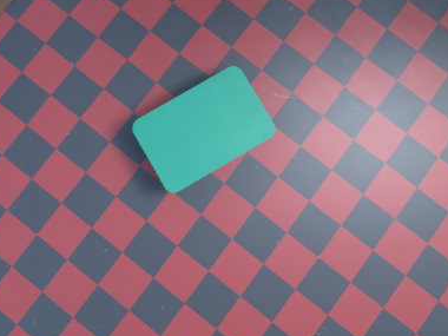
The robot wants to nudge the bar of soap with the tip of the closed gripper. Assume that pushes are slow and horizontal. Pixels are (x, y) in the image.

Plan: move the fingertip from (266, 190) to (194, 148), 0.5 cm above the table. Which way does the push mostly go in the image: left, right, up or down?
left

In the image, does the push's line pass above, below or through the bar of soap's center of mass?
Below it

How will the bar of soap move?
It slides, and turns clockwise by about 35° (seen from above).
